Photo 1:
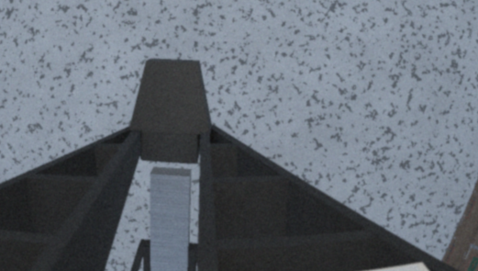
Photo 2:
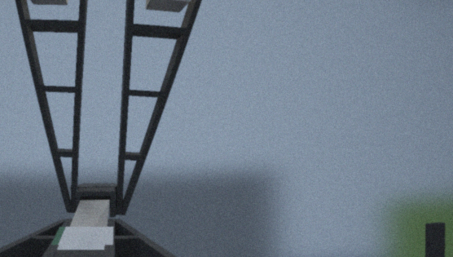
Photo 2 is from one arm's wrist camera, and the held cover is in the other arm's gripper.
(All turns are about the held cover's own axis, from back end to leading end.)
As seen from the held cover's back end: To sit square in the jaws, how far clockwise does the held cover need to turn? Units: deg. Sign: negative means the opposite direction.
-4
